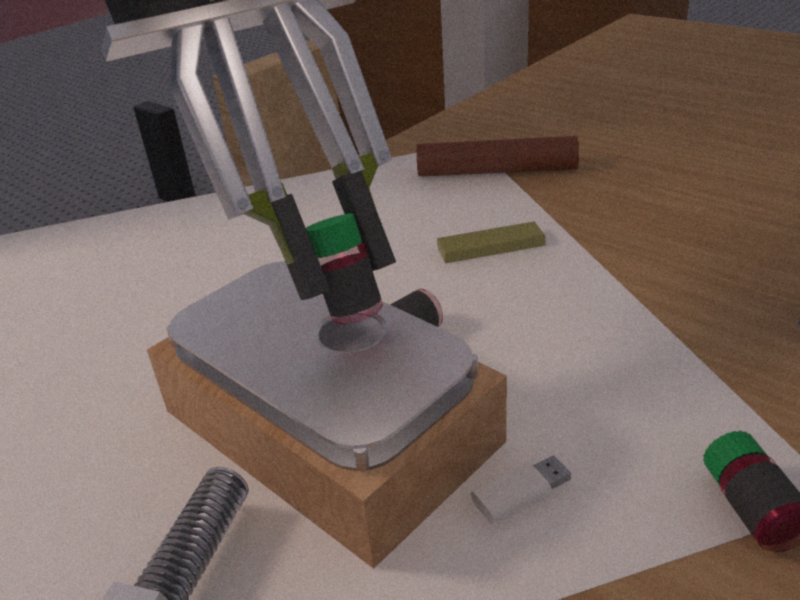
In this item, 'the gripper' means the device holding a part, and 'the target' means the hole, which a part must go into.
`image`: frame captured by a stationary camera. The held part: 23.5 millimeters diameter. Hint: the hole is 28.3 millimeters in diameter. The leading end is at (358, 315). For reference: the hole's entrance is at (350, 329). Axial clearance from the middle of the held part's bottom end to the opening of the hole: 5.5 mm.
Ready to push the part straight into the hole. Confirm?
No. Tilt the part's top 10.2° right and 19.3° towards the camera, pivoting on its leading end. Move the part 4 mm left and 2 mm towards the camera. Then guide it straight in.
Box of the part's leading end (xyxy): [337, 306, 379, 324]
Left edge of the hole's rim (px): (318, 334)
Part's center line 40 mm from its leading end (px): (330, 229)
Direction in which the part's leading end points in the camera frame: [0.29, 0.92, 0.27]
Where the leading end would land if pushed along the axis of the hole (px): (360, 325)
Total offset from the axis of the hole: 5 mm
